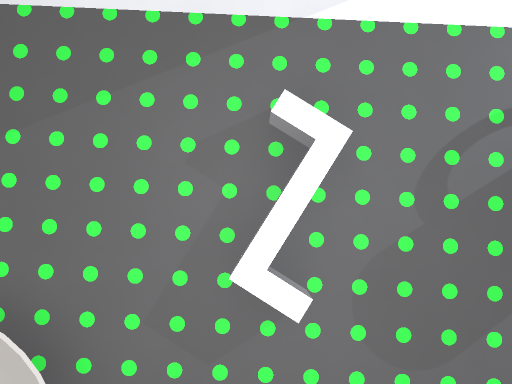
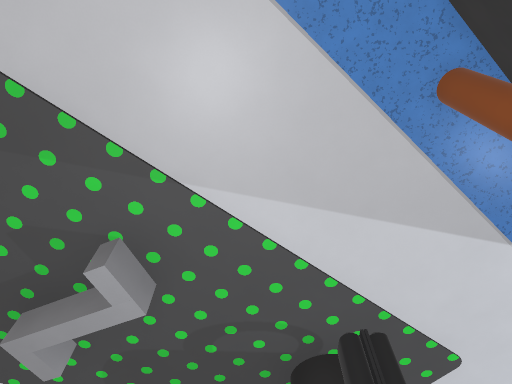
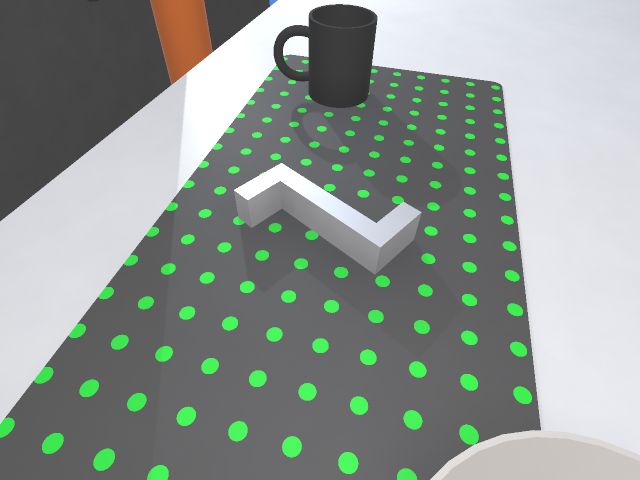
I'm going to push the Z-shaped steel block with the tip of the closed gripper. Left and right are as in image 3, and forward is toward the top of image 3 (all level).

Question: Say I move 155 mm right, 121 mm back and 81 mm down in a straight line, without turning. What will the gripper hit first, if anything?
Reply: Nothing
